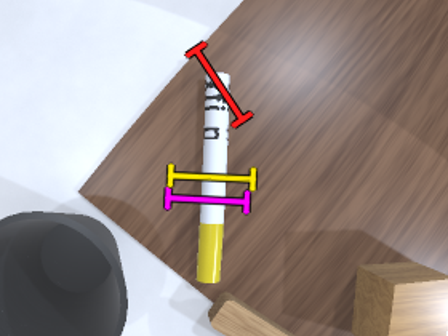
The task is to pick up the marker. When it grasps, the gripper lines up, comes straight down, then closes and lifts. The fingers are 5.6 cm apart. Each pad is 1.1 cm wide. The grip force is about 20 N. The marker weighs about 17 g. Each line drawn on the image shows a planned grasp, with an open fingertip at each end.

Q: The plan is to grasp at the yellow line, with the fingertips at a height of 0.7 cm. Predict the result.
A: It's held firmly, and lifts cleanly.
